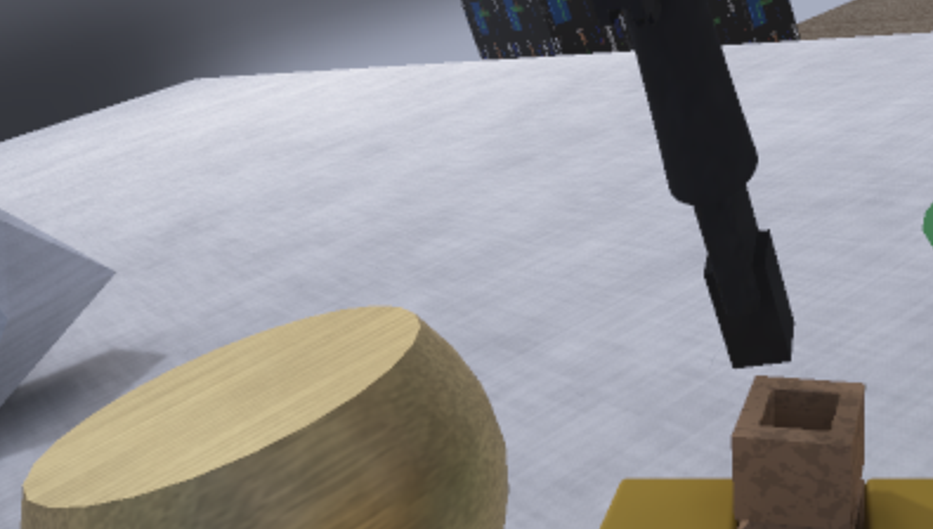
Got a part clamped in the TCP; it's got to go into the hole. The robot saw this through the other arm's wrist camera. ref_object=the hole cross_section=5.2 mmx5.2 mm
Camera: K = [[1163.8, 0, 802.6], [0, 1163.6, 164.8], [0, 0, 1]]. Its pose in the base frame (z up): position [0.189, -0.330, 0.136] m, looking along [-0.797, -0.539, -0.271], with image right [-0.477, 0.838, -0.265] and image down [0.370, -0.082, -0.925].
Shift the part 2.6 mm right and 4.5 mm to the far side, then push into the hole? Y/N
No. That move goes the wrong way. Tilt the part's tail end 12° right and 10° to the far side, pivoting on its tip. Twist it 5° clockwise, as seen from its tail end. Shift the part 2.6 mm right and 4.5 mm to the near side. Then push it straight in.
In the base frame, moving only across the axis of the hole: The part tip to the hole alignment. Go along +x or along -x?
+x
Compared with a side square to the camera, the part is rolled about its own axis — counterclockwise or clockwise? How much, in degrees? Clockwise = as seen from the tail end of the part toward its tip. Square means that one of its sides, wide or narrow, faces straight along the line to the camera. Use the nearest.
15° clockwise
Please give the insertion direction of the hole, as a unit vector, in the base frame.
[0.07, -0.25, -0.97]
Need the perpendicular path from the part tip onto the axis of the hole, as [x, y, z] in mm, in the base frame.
[2.6, 4.4, -1.0]
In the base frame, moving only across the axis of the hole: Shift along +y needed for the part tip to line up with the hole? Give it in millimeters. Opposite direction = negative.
4.4
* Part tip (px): [764, 346]
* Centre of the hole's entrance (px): [800, 408]
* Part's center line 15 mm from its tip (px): [717, 184]
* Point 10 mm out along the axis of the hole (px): [799, 287]
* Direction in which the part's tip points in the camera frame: [0.21, 0.84, 0.50]
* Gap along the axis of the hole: 2.8 mm
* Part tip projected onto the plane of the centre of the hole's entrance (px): [765, 378]
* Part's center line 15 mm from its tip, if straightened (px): [760, 164]
